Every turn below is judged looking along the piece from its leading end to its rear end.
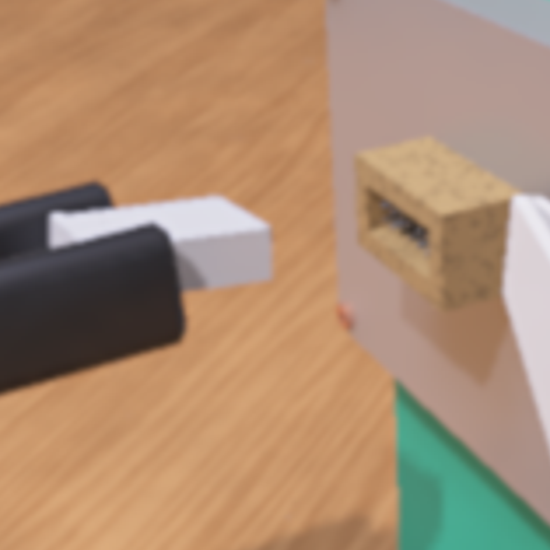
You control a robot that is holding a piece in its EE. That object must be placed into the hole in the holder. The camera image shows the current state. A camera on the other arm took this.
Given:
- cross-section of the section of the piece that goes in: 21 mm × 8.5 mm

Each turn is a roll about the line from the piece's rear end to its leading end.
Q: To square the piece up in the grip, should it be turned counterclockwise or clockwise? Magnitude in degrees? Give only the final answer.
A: 1° clockwise
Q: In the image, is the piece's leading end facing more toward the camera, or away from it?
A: Away
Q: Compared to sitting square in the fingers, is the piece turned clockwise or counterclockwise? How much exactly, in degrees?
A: 1° counterclockwise
